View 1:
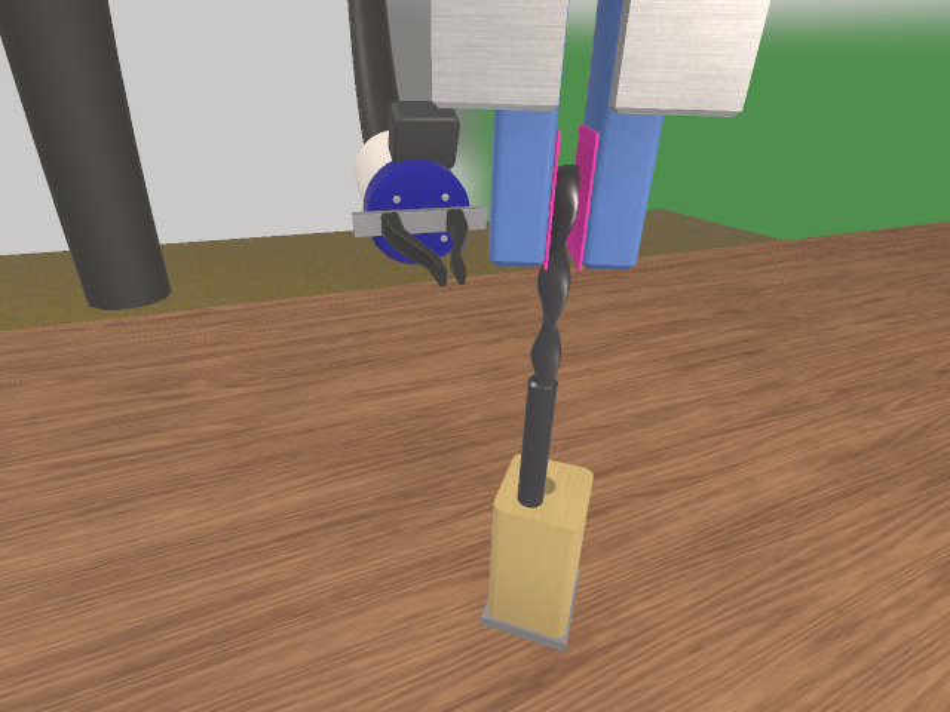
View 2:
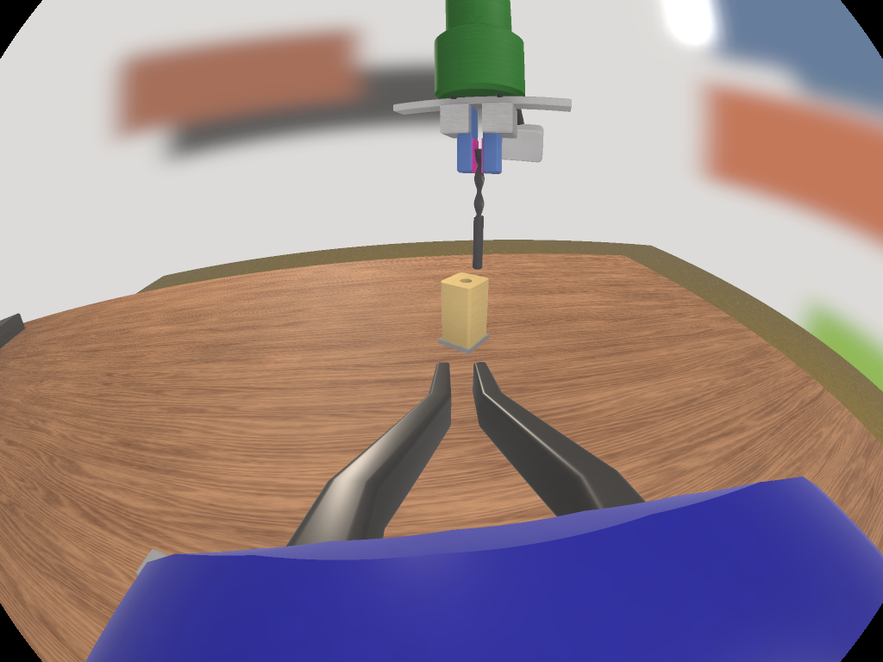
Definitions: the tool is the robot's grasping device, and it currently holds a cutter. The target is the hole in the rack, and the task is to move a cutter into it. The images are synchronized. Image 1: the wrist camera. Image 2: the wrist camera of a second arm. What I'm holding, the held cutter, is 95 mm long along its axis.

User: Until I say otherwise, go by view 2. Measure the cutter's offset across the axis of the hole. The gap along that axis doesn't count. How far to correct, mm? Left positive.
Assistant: 8.8 mm

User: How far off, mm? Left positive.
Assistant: -8.8 mm

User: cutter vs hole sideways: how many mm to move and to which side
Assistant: 8.8 mm, left

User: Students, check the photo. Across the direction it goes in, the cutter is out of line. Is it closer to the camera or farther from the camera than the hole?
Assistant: Farther

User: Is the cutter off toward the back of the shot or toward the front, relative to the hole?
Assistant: Toward the back

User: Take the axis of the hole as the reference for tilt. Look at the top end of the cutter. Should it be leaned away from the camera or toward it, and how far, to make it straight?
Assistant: Toward the camera, 2 degrees
